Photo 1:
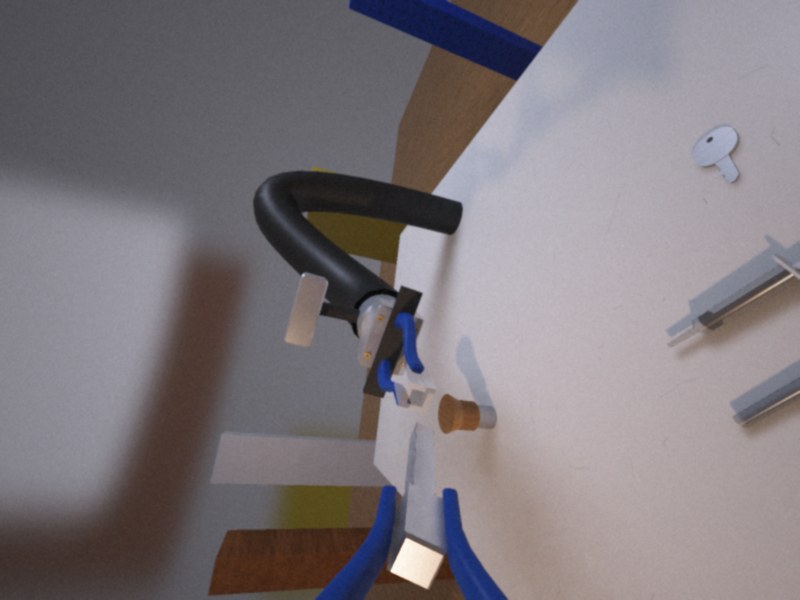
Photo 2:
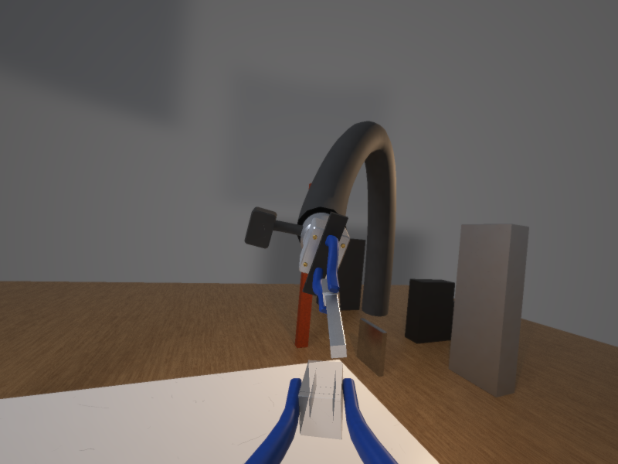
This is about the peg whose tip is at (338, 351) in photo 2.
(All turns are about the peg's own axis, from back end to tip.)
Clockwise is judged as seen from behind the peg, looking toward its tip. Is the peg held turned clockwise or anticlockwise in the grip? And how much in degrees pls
clockwise, 24°

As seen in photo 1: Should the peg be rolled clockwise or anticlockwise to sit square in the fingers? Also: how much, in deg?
anticlockwise, 24°

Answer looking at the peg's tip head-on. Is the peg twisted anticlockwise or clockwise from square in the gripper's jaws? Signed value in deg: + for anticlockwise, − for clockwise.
+24

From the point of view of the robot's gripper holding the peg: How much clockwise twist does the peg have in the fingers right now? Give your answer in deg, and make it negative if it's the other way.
+24
